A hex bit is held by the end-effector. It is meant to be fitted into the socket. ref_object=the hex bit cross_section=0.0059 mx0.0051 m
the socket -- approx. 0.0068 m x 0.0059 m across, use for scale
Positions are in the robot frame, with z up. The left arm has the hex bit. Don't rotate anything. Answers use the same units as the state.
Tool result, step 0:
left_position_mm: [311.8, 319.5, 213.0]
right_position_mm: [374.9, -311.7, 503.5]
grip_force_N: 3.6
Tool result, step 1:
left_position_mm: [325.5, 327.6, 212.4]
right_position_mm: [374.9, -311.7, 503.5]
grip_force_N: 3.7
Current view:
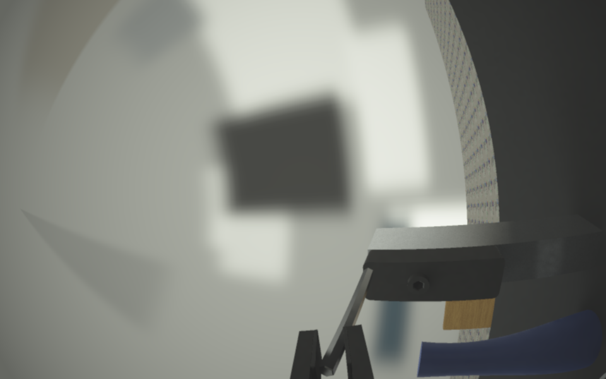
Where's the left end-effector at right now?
[325.5, 327.6, 212.4]
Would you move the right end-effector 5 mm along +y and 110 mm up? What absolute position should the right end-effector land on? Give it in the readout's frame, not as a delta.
[374.9, -306.7, 613.5]
